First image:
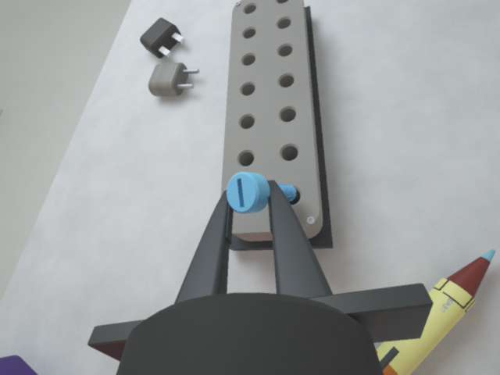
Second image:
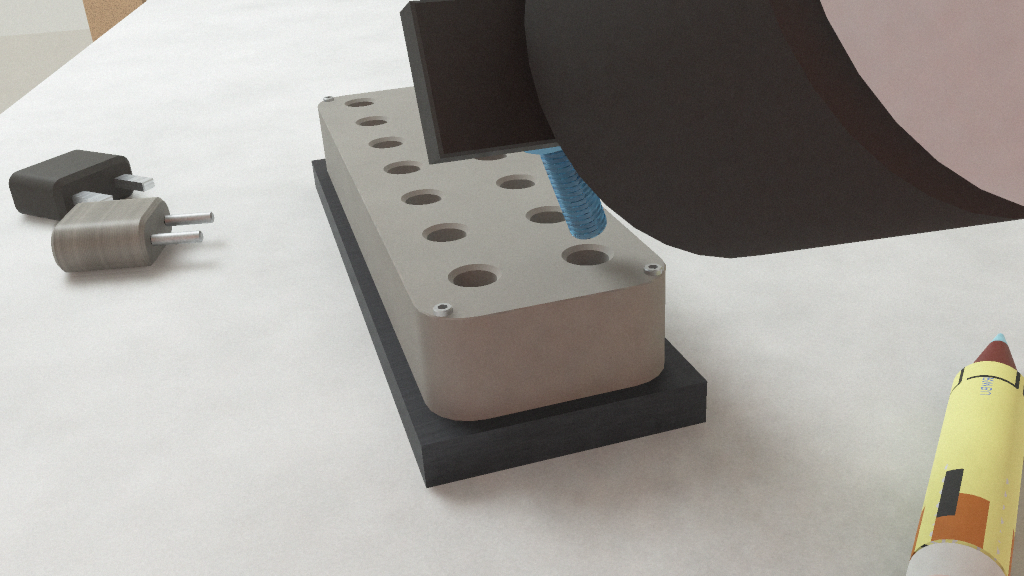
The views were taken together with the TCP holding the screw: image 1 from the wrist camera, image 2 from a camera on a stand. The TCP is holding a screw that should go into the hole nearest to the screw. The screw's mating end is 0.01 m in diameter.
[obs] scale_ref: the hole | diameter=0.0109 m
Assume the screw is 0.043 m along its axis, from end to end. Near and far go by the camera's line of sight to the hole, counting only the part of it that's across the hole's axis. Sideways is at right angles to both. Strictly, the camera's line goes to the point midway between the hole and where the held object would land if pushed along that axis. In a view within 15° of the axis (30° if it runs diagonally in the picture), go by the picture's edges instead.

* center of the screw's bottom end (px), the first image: (288, 192)
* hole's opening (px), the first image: (291, 195)
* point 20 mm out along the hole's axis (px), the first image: (284, 184)
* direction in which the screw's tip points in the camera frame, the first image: [0.62, 0.02, 0.79]
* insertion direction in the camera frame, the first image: [0.31, 0.35, 0.88]
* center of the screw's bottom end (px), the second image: (588, 225)
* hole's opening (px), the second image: (587, 254)
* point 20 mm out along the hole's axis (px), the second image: (585, 180)
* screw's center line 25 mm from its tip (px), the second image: (561, 153)
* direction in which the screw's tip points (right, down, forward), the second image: [0.31, 0.62, 0.72]
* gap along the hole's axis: 8.2 mm
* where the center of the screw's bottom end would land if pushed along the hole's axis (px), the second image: (589, 255)
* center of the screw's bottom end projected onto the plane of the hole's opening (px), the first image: (291, 197)
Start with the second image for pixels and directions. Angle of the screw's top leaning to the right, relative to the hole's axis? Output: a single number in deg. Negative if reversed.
-13
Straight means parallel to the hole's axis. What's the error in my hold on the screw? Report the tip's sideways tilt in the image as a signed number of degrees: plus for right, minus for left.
13°
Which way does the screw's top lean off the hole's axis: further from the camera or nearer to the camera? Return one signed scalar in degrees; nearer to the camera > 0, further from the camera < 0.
+23
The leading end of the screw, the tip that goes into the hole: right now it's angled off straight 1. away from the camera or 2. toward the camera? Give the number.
1
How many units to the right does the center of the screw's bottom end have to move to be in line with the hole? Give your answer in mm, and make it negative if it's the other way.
-0.4
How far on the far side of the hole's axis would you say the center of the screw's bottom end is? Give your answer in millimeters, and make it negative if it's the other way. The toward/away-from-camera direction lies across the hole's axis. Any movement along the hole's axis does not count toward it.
-0.8
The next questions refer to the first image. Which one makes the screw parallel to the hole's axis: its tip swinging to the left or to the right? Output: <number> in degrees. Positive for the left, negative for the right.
+26
